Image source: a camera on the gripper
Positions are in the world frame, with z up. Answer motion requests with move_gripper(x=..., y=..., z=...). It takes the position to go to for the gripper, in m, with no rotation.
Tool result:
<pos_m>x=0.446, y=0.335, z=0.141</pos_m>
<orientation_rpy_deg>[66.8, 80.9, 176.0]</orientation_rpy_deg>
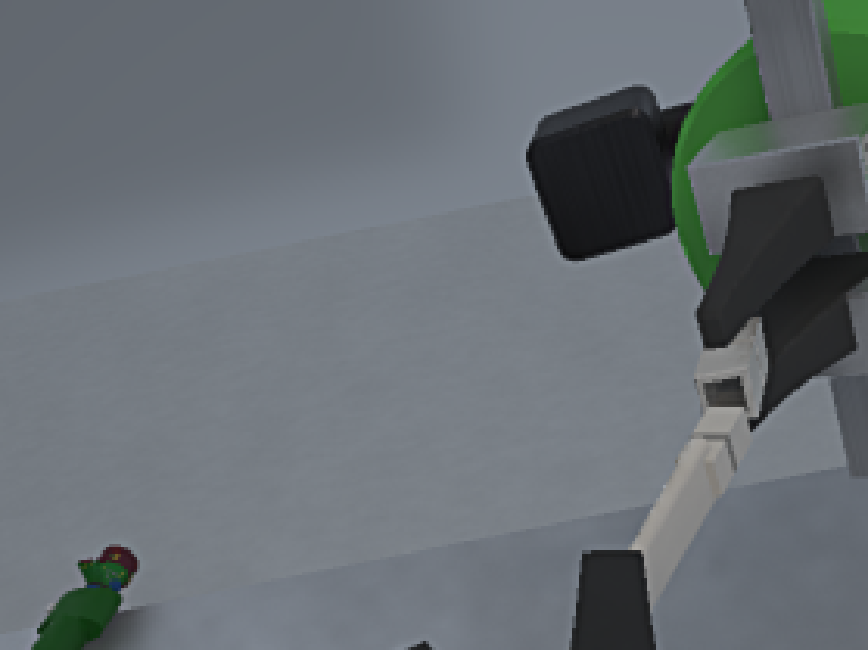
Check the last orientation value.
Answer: [66.8, 80.9, 176.0]
